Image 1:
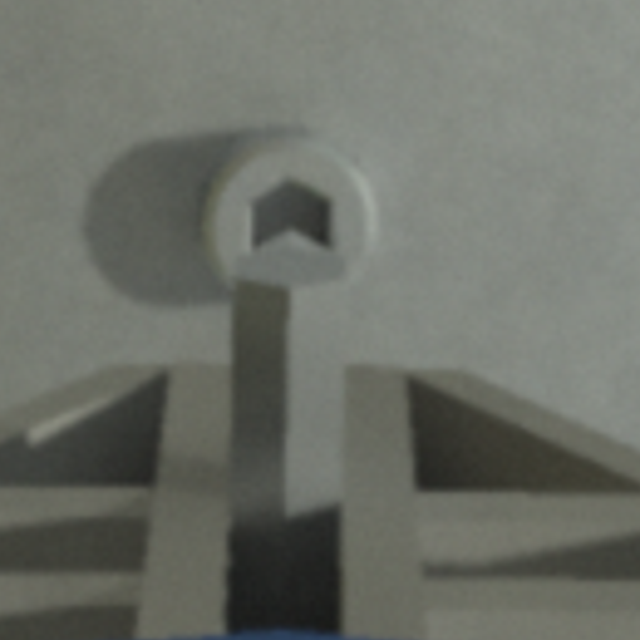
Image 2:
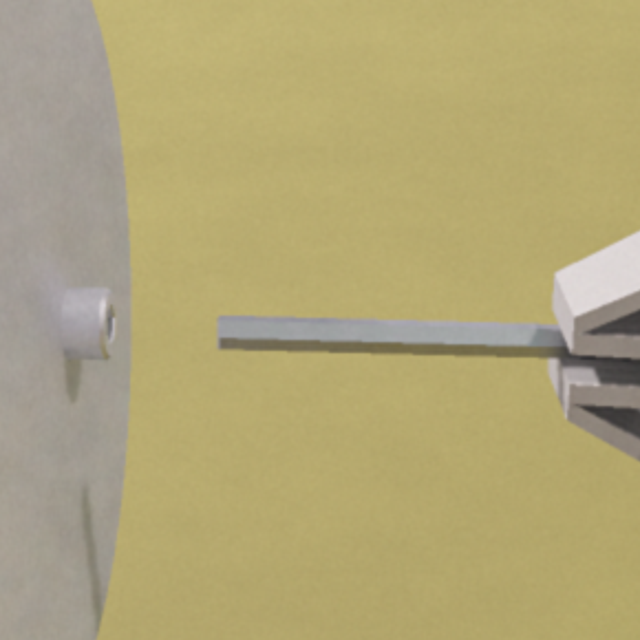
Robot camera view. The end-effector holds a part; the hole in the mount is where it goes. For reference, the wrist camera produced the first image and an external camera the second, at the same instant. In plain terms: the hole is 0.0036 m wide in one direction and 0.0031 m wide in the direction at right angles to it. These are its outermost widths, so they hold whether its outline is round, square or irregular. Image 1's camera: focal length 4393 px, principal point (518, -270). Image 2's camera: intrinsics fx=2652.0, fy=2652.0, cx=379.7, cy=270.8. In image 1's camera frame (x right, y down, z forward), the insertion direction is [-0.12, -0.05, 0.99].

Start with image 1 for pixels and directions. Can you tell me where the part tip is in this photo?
(290, 271)

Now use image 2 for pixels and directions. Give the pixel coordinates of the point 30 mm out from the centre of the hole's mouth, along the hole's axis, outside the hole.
(425, 326)

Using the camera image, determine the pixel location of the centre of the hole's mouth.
(110, 324)

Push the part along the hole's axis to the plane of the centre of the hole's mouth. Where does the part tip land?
(111, 331)

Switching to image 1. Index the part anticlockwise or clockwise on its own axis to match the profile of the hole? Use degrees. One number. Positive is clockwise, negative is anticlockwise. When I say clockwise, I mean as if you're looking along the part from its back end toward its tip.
-3

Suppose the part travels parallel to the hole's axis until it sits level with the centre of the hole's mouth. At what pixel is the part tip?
(272, 227)

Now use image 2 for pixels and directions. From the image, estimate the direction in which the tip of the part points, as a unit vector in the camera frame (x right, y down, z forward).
[-1.00, -0.03, -0.07]

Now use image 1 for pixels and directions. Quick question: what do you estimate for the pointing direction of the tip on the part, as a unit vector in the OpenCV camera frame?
[-0.04, -0.21, 0.98]

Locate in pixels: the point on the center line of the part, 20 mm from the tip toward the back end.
(285, 475)

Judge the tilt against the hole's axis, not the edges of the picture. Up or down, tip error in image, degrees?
Up 9°

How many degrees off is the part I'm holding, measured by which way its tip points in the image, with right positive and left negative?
4°

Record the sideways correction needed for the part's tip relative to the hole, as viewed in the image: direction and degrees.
Left, 4°

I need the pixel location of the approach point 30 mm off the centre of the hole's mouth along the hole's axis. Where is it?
(354, 373)

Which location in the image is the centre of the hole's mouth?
(290, 226)

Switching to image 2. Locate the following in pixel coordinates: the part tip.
(217, 332)

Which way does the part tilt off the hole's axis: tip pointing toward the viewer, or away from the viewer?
toward
